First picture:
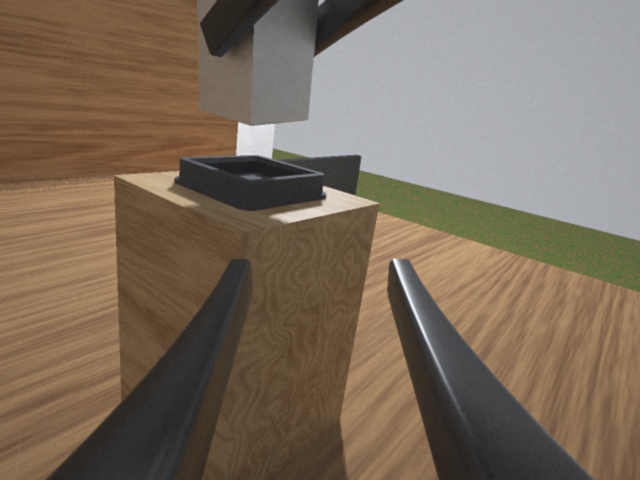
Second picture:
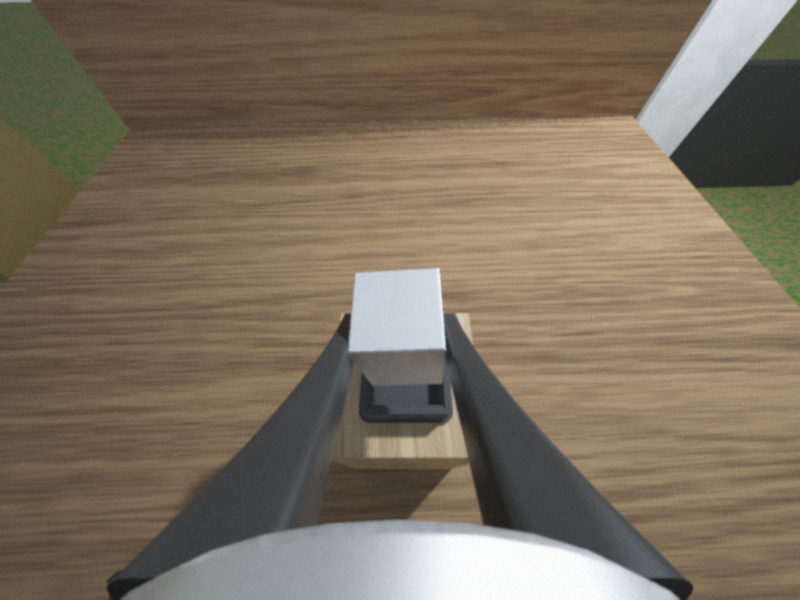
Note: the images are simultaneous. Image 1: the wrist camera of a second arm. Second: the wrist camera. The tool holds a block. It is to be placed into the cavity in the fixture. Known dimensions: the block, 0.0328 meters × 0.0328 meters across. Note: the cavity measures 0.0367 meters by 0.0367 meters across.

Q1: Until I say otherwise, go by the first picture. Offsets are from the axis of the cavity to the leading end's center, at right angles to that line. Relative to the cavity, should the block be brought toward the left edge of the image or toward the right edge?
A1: It should be brought toward the right edge.
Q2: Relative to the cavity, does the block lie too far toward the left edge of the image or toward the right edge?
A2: It lies too far toward the left edge.
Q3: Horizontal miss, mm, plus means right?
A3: -1.5 mm
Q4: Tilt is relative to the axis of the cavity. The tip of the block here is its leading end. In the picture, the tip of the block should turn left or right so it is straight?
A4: left
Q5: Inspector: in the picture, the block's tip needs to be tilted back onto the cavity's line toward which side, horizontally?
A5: Left
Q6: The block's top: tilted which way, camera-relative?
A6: Toward the camera.
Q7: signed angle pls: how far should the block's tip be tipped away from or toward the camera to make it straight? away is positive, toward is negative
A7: -6°
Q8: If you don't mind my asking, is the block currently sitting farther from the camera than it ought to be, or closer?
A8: farther
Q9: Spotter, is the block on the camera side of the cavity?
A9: No
